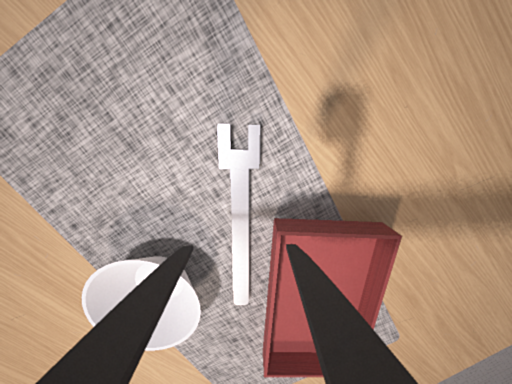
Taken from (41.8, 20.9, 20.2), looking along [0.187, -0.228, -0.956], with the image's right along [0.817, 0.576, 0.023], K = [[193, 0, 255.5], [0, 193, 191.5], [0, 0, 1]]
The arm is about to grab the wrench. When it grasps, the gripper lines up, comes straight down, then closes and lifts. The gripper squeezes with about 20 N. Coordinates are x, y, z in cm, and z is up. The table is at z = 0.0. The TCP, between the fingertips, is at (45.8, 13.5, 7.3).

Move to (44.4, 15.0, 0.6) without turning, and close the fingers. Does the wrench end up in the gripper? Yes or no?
Yes
